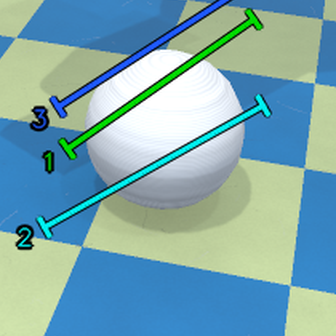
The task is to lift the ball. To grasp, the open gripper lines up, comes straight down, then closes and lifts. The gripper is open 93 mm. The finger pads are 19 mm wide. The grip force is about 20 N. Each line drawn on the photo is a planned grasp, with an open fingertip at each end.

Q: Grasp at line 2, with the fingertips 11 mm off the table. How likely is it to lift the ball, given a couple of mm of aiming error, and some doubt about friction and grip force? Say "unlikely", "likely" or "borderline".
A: likely
